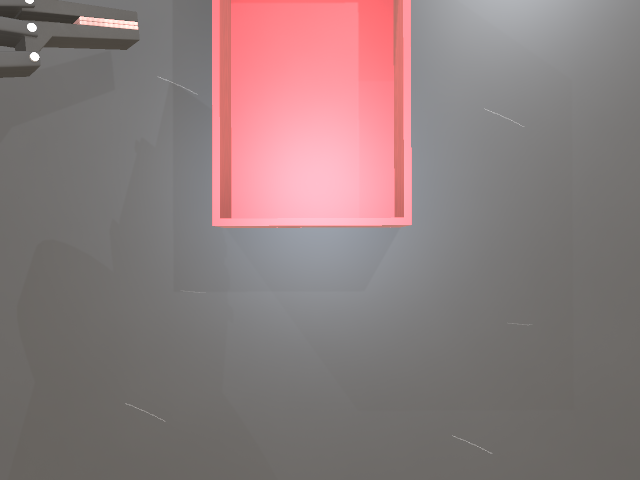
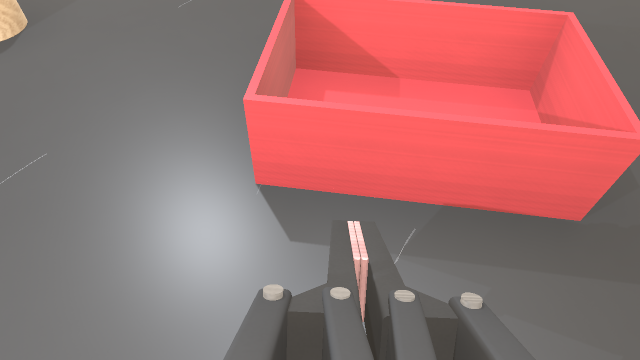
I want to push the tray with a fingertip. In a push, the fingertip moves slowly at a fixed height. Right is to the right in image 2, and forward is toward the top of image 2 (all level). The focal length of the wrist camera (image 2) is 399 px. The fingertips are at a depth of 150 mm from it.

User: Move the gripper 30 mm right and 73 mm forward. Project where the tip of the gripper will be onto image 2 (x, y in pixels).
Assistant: [403, 121]

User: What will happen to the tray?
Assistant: It slides along with almost no turn.
